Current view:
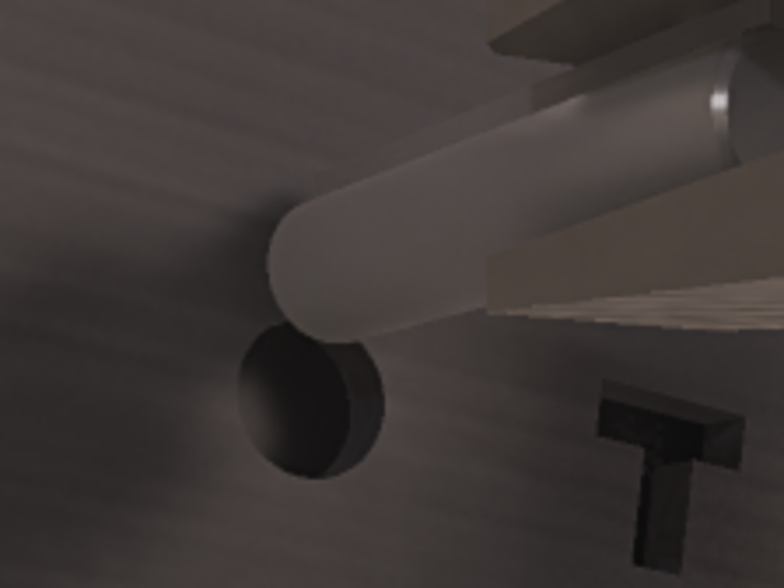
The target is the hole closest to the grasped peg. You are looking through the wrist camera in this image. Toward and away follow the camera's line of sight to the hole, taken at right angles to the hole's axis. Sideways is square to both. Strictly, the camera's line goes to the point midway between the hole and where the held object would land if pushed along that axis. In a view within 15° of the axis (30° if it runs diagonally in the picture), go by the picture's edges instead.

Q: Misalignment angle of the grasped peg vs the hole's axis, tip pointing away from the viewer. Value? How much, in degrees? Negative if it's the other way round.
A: -1
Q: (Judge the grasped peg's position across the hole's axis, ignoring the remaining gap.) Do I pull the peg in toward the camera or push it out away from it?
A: Pull it in toward the camera, 3 mm.
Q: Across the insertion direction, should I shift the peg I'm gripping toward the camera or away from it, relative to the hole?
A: I should shift it toward the camera.
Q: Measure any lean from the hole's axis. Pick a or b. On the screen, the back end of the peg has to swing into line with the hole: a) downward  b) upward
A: b
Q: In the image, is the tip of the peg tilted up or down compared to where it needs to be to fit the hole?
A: up
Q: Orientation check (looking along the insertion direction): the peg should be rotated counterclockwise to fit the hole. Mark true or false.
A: False
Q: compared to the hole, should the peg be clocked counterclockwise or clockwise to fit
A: clockwise
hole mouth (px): (312, 398)
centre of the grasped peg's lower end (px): (330, 272)
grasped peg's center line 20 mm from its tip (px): (535, 204)
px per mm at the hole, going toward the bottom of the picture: 18.9
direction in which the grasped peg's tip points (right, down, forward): [-0.55, 0.03, 0.84]
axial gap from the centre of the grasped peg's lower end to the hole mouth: 2 mm
